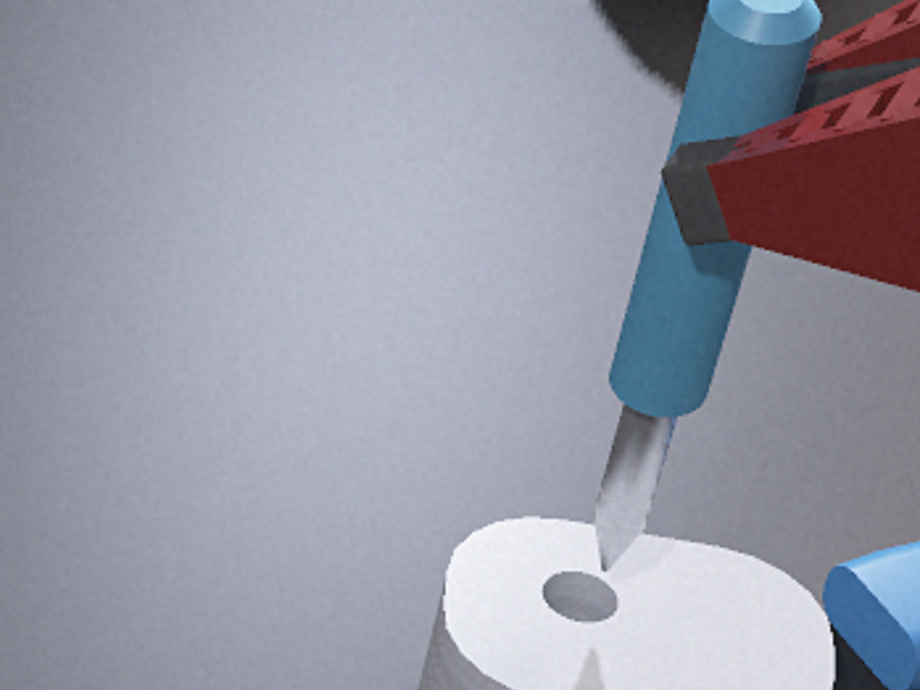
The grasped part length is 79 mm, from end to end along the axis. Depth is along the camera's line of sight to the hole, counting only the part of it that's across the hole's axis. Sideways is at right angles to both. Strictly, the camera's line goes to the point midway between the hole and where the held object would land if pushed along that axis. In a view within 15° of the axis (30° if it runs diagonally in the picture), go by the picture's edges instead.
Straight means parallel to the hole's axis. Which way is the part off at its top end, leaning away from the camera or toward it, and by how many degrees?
Toward the camera, 5°

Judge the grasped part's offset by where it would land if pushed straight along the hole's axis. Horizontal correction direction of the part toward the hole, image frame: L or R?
L

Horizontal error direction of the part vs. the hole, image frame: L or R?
R

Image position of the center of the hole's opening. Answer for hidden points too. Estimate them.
(580, 596)

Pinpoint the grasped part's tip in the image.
(605, 569)

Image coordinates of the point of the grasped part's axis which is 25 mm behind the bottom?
(650, 410)

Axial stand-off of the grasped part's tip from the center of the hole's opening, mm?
5.4 mm

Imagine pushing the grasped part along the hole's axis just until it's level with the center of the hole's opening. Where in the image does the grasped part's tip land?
(594, 603)

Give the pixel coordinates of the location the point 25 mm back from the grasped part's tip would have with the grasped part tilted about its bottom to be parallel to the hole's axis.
(656, 397)

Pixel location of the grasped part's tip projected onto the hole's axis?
(590, 562)
